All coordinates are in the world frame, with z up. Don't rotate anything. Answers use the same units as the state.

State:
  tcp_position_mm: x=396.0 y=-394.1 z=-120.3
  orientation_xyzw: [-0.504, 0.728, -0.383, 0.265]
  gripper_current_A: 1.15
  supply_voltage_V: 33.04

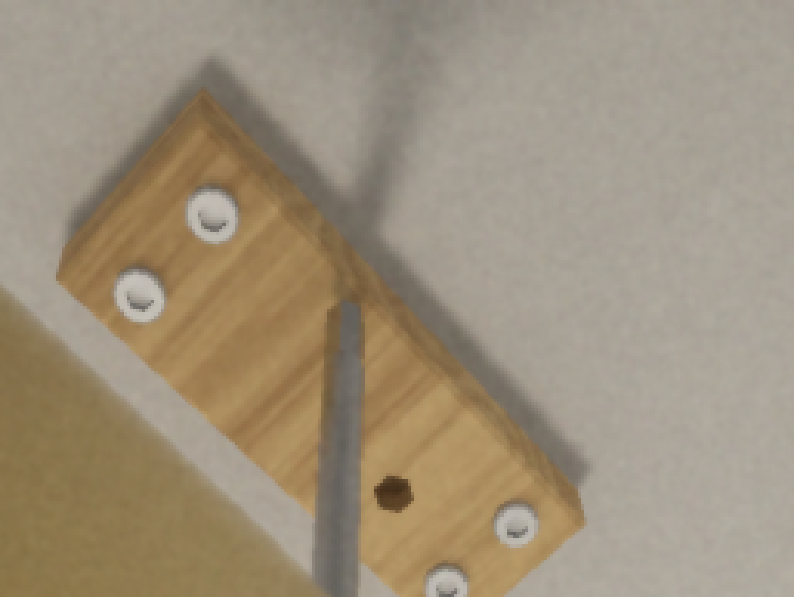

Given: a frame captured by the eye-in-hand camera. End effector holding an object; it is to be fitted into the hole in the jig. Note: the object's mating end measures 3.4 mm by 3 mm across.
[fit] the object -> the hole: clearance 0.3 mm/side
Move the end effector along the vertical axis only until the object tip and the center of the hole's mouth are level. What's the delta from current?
x=0.0 y=0.0 z=-3.0
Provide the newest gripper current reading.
1.15 A
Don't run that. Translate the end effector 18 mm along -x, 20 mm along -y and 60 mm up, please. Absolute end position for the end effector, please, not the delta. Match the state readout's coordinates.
x=378.0 y=-414.1 z=-60.3
